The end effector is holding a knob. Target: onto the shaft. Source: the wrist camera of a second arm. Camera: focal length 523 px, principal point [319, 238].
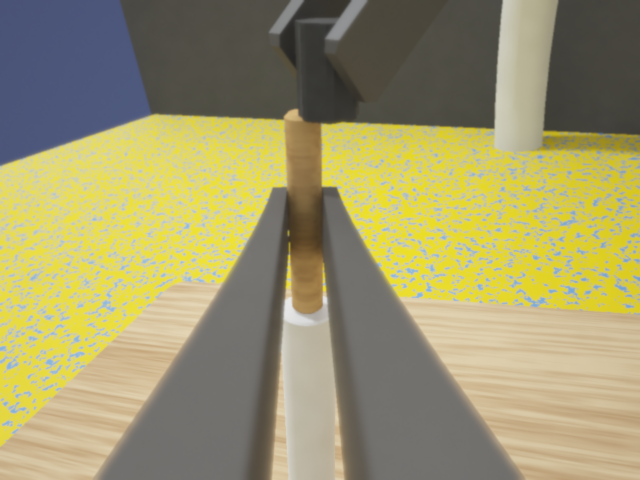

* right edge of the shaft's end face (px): [316, 111]
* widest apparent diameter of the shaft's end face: 28 px
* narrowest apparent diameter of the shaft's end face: 7 px
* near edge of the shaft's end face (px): [302, 115]
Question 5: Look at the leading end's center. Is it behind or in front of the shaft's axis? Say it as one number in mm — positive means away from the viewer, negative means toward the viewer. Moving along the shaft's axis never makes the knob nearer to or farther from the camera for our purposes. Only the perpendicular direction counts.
-6
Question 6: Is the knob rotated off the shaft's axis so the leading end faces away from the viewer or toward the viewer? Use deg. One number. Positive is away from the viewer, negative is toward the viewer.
0
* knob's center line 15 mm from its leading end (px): [328, 46]
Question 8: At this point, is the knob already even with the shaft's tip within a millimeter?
yes
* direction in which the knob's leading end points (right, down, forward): [0.02, 0.89, 0.46]
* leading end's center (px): [328, 116]
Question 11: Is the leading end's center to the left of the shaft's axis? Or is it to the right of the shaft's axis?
right
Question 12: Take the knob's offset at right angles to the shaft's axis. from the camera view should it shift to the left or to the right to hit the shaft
to the left
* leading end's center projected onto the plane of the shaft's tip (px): [328, 117]
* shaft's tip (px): [302, 112]
